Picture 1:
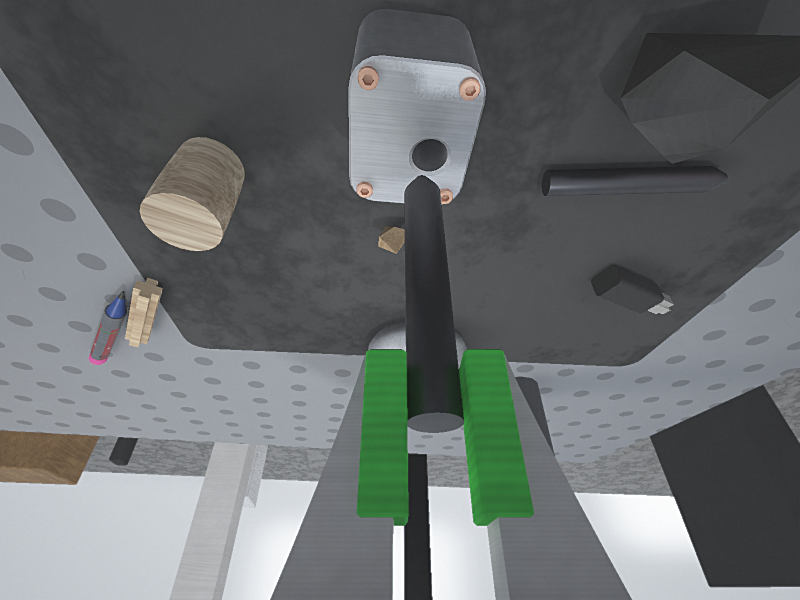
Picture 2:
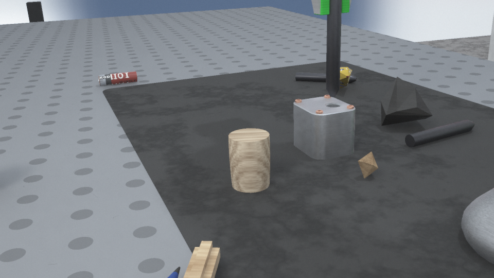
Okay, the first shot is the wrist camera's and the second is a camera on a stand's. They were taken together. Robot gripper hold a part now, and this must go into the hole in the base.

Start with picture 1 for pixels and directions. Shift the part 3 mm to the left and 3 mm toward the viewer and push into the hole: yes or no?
No. That move goes the wrong way. Shift the part 3 mm to the right and 3 mm toward the viewer. Then push it straight in.
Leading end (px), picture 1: (421, 181)
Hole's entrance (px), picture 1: (429, 157)
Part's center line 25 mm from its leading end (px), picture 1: (424, 235)
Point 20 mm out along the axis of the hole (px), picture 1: (433, 196)
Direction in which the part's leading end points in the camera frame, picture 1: [0.00, -0.79, 0.61]
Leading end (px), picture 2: (332, 96)
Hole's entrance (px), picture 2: (333, 105)
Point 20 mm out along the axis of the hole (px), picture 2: (333, 81)
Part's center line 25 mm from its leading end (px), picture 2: (333, 66)
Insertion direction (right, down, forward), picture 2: [0.04, 0.94, 0.34]
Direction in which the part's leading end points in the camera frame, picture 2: [0.04, 0.94, 0.34]
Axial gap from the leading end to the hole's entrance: 8 mm
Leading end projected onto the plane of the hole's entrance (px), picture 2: (332, 106)
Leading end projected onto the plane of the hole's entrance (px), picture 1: (420, 165)
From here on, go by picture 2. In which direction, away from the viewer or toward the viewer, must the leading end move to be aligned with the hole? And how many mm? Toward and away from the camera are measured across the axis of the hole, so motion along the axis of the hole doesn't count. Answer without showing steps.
4 mm away
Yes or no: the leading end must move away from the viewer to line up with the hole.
Yes
